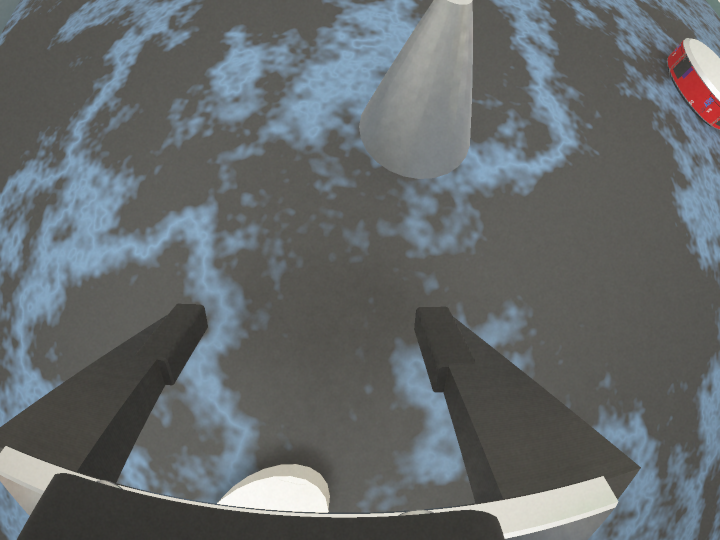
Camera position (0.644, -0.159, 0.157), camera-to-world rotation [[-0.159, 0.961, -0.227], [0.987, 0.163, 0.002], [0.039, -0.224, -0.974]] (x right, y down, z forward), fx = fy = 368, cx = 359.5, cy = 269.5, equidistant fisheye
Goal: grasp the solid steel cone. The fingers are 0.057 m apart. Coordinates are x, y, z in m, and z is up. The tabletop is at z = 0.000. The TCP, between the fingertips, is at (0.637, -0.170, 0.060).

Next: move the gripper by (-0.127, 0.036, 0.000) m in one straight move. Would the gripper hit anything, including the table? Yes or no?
No

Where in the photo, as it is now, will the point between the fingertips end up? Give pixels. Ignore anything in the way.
(460, 21)

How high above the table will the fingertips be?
0.060 m

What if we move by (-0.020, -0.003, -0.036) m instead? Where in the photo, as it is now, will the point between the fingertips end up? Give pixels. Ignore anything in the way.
(319, 274)

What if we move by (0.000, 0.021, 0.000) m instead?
(387, 332)
